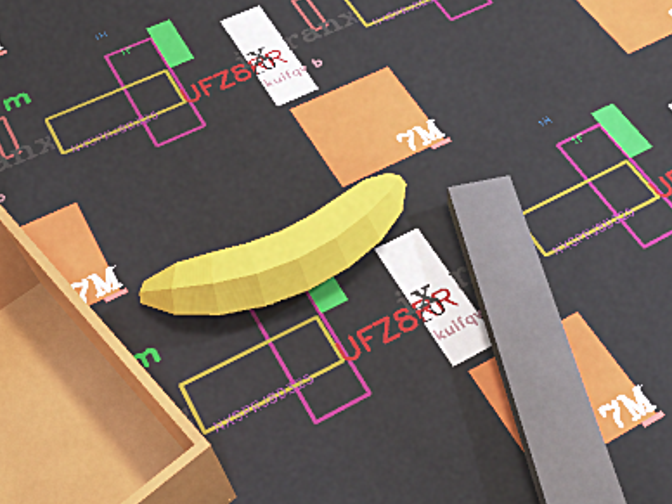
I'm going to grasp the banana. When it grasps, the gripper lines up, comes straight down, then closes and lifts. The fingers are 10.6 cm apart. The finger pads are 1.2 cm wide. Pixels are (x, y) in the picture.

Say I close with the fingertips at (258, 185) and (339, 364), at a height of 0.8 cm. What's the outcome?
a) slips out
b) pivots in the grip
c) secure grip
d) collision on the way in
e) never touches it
c
